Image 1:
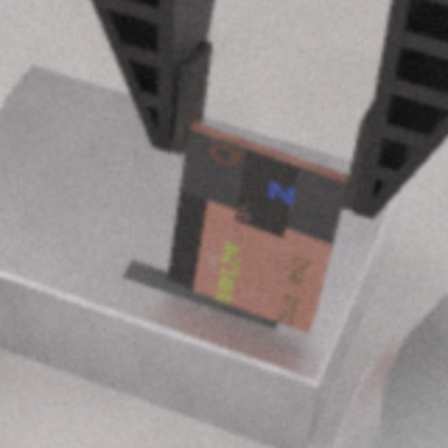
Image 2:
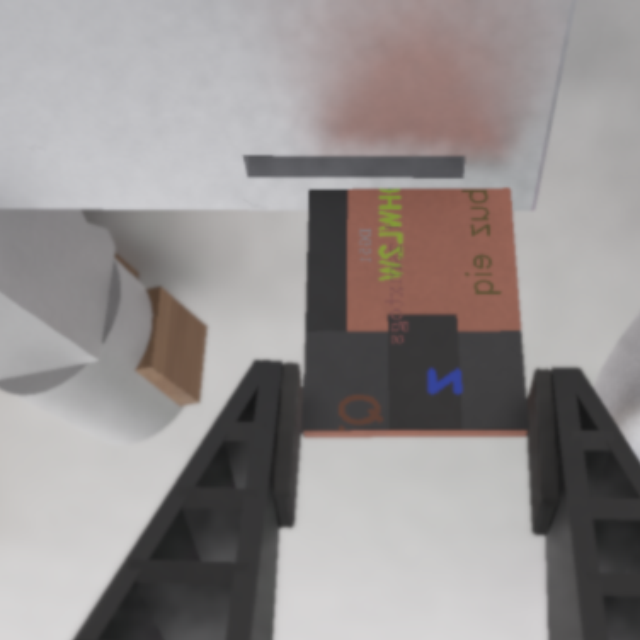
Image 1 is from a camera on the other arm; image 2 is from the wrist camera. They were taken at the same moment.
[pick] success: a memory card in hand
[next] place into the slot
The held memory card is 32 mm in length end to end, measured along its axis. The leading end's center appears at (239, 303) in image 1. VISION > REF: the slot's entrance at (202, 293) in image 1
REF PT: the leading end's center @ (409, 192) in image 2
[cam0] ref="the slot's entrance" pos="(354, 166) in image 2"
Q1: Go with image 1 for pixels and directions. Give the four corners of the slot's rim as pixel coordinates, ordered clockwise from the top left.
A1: (132, 259), (284, 310), (275, 329), (121, 277)
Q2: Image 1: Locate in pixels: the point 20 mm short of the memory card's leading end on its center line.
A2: (256, 212)
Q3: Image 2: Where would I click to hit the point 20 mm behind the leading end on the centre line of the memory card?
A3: (412, 336)
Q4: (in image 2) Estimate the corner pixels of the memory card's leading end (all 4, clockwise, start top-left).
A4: (308, 187), (510, 186), (508, 197), (309, 198)
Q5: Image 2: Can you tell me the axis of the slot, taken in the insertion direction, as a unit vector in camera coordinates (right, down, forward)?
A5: [0.03, -0.91, 0.40]
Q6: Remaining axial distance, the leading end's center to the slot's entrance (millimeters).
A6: 2.5 mm
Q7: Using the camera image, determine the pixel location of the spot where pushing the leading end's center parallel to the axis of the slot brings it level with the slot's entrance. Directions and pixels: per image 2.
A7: (409, 175)
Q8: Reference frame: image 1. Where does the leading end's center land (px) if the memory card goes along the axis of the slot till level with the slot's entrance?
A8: (237, 313)
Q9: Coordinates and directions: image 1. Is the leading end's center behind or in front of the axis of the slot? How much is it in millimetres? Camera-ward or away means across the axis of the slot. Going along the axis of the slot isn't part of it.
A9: 3.3 mm in front
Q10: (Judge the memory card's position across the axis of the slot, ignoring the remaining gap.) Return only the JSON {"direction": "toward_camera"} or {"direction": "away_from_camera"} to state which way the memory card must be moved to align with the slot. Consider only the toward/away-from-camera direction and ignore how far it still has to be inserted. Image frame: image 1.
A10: {"direction": "away_from_camera"}
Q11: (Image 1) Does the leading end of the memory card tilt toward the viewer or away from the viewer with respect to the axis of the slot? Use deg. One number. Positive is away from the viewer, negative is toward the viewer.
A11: -2
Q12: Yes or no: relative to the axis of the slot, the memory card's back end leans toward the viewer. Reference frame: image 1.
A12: No
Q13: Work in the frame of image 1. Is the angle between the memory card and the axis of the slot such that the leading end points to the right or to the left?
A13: Left
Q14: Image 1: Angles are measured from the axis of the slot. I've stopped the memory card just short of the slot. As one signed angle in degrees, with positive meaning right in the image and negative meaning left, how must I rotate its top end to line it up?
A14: -2°
